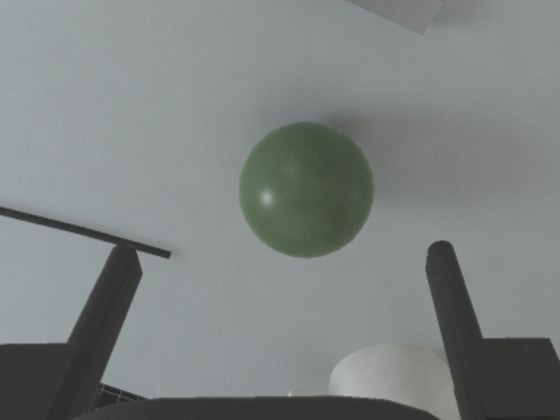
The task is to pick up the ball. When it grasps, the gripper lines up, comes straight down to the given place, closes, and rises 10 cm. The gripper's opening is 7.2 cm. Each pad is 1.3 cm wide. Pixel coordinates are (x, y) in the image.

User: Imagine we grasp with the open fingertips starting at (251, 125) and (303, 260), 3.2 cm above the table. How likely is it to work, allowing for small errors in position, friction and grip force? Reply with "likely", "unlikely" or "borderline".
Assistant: likely
